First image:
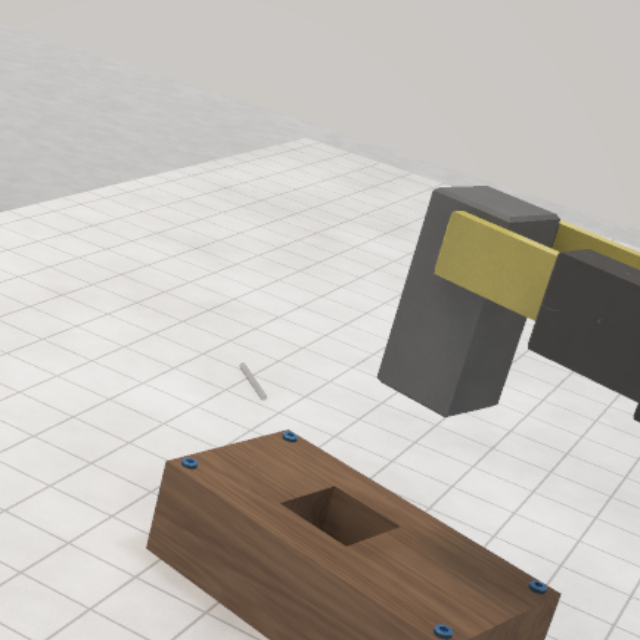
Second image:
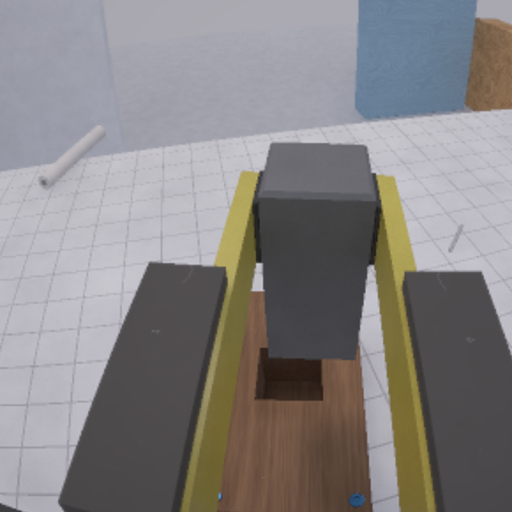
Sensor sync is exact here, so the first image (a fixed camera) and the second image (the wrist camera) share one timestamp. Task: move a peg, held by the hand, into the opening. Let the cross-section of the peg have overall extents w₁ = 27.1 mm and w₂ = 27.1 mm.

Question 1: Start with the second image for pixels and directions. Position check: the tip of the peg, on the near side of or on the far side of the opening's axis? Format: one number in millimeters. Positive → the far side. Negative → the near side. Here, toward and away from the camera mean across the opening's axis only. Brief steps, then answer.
The second image: tip at (312, 328), opening at (289, 373)
The first image: tip at (436, 394), opening at (340, 515)
Let g be the gap along the axis, d the offset away from the second image's camera, and s the offset to the right in the second image
s ≈ 9.3 mm
In the second image it looks 14.5 mm out along the axis: 0.57 g + 0.82 d - 0.03 s = 14.5
In the first image it looks 43.4 mm out along the axis: 0.89 g + 0.22 d + 0.39 s = 43.4
Solving: g = 48.6 mm, d = -15.7 mm
Answer: -15.7
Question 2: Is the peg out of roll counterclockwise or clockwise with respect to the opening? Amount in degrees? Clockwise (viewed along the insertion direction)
1 degree clockwise
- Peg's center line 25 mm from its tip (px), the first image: (460, 319)
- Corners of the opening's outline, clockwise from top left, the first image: (279, 503), (334, 485), (400, 526), (346, 546)
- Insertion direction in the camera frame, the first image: [-0.20, 0.91, 0.37]
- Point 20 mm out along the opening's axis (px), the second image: (287, 345)
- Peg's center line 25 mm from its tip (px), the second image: (314, 275)
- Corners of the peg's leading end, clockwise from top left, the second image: (278, 301), (348, 303), (351, 359), (272, 356)
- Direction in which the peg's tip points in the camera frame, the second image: [-0.03, 0.86, 0.52]
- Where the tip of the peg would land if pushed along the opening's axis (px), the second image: (313, 402)
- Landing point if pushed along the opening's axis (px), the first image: (394, 530)
